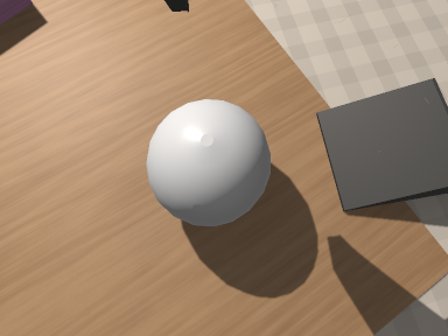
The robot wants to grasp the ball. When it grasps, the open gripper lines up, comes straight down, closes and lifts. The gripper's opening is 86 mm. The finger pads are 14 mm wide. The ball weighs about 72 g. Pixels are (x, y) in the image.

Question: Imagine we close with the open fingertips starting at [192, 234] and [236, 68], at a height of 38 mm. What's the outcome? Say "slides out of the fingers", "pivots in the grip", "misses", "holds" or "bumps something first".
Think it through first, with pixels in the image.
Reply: Way in: clear.
The fingers overlap it by 23 mm from their tips.
Width at the pads: 59 mm
Once gripped, the pads press on it about 10° from head-on.
Weight: about 72 g
Center of mass: [209, 160], 2 mm horizontally from the middle of where it's gripped
The pads can hold that.
Answer: holds
